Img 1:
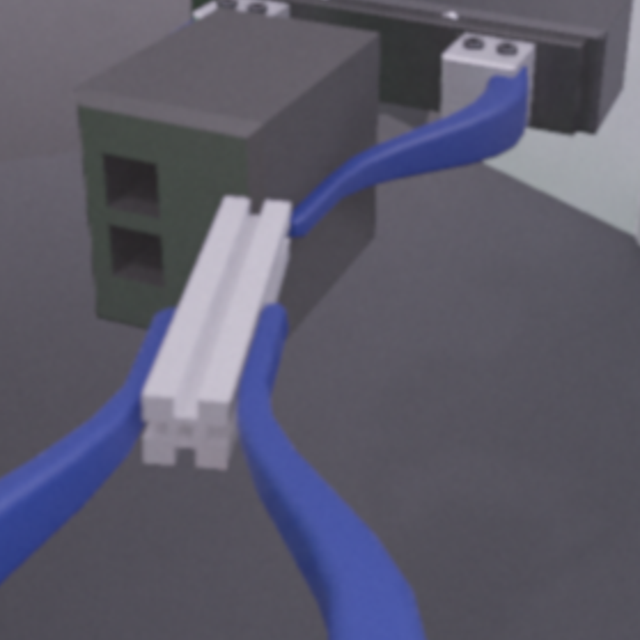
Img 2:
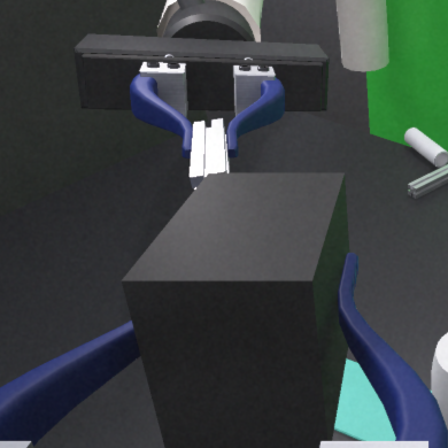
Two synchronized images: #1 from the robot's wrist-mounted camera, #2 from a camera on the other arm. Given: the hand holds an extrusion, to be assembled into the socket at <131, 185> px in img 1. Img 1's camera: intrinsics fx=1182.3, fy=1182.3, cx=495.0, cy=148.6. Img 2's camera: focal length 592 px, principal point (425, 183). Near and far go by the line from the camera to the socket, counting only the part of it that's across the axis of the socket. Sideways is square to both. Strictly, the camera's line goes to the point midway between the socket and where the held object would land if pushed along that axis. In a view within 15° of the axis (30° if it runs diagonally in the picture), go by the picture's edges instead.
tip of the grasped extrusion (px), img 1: (257, 228)
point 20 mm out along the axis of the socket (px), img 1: (60, 237)
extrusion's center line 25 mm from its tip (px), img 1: (226, 315)
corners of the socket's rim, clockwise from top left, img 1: (102, 152), (157, 163), (160, 219), (106, 207)
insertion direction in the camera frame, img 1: [0.30, -0.38, 0.88]
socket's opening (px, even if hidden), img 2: (308, 221)
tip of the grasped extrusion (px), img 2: (211, 189)
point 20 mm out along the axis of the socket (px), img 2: (319, 190)
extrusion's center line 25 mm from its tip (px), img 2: (211, 158)
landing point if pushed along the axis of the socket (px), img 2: (197, 207)
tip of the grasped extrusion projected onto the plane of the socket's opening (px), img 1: (290, 197)
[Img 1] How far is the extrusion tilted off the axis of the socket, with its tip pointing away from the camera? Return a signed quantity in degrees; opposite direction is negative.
13
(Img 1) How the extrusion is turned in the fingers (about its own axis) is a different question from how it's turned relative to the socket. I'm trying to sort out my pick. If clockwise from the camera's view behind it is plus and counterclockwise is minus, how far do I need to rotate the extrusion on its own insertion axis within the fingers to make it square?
-9°
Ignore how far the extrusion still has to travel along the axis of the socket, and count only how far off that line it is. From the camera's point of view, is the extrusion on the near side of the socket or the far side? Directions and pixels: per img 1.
The near side.
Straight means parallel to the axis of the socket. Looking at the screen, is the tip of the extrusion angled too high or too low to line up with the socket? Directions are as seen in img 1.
Too high
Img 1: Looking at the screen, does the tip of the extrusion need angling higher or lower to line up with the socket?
Lower
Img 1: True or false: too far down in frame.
True
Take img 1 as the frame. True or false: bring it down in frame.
False
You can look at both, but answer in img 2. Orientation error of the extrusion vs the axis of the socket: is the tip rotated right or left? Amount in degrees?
15° right
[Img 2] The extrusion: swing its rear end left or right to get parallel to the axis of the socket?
right
